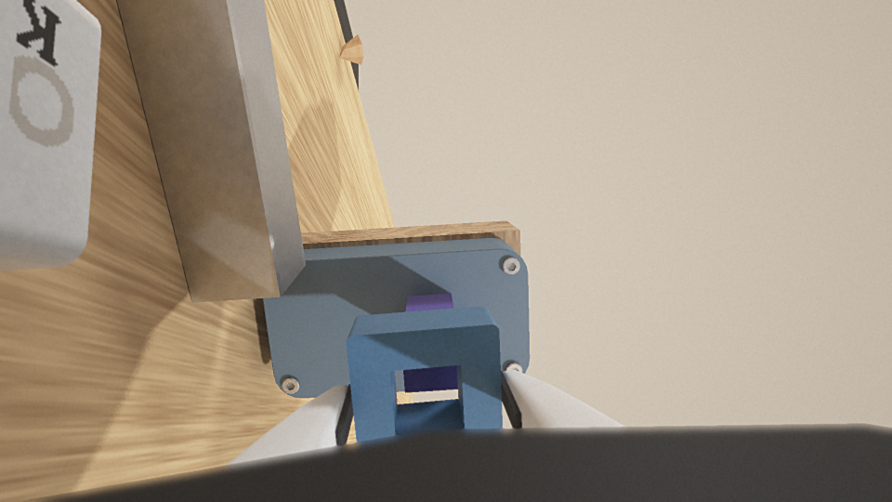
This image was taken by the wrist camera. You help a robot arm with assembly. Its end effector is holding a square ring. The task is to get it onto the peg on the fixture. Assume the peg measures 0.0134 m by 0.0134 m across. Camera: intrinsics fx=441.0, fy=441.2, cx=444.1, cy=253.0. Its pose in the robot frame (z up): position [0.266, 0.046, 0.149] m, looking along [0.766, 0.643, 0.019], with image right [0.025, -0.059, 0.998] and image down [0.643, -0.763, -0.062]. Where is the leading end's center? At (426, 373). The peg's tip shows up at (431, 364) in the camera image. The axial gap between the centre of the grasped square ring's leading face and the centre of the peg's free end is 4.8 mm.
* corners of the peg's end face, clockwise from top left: (400, 339), (458, 336), (461, 389), (404, 393)
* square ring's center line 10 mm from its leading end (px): (427, 394)
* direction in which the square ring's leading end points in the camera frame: [-0.07, -0.18, 0.98]
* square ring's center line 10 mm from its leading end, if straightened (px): (425, 395)
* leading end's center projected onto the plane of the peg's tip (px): (426, 363)
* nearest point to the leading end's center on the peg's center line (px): (431, 374)
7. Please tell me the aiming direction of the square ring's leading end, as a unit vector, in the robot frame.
[0.64, 0.77, -0.04]
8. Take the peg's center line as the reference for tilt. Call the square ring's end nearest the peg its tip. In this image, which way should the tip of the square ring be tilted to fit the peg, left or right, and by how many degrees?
Right, 2.4 degrees
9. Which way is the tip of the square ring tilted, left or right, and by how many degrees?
Left, 2.4 degrees
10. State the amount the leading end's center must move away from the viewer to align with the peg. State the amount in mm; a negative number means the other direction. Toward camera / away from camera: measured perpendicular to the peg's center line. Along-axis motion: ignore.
0.3
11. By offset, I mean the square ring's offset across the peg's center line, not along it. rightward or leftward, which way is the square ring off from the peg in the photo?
leftward
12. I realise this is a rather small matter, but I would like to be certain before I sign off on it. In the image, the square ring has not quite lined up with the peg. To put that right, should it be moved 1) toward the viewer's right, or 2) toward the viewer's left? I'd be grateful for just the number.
1
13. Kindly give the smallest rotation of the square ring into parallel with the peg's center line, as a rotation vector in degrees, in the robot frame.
[2, -2, 1]
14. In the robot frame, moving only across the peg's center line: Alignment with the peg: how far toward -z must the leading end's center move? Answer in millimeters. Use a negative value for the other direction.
-1.2
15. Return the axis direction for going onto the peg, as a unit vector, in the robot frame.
[0.63, 0.78, 0.00]
